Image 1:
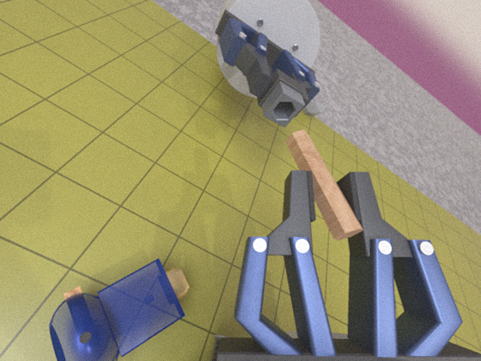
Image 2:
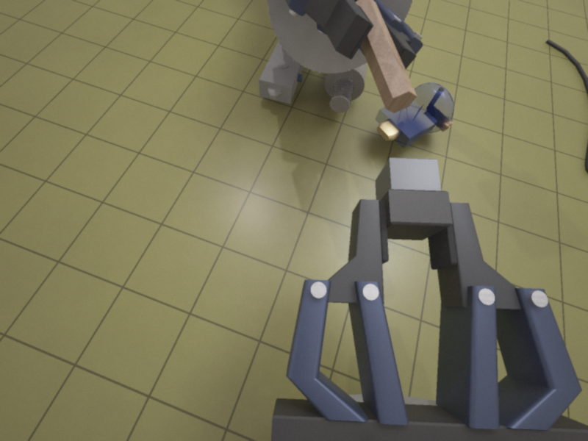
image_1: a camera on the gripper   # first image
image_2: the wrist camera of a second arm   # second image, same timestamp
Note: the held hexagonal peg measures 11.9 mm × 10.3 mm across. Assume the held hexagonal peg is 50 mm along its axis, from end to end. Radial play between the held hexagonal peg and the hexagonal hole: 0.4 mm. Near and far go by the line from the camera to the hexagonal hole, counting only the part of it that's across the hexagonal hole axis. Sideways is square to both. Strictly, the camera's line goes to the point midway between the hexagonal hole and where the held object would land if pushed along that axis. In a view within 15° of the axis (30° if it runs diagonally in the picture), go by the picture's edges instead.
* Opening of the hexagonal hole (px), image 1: [284, 111]
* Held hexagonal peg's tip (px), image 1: [296, 138]
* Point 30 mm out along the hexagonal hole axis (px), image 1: [293, 146]
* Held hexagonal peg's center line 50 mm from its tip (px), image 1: [348, 233]
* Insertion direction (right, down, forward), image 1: [-0.04, -0.77, 0.64]
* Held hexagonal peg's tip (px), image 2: [401, 103]
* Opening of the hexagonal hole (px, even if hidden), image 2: [403, 170]
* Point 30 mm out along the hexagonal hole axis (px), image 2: [397, 102]
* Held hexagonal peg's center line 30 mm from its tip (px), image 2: [376, 44]
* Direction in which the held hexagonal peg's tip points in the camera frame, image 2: [0.23, 0.93, -0.29]
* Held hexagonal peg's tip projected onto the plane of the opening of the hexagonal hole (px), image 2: [406, 166]
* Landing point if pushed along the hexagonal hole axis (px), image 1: [287, 107]
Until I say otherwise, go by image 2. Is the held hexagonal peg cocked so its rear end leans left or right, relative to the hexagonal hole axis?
Left
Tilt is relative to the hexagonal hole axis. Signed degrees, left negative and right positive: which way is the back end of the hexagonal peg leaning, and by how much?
-14°
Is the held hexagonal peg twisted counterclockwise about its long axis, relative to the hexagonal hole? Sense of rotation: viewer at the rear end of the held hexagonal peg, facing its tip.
Yes
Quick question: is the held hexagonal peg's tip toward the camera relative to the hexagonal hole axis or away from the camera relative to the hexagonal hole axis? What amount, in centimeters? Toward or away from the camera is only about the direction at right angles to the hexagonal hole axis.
Toward, 0.29 cm
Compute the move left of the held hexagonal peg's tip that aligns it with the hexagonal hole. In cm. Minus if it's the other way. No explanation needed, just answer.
0.13
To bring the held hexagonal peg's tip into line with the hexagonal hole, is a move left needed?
Yes
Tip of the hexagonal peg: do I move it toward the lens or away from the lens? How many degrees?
Toward the lens, 6°
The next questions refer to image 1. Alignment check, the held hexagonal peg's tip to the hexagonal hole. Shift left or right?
Left
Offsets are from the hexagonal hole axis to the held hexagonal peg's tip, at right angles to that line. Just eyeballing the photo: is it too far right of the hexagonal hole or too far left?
It's too far right.
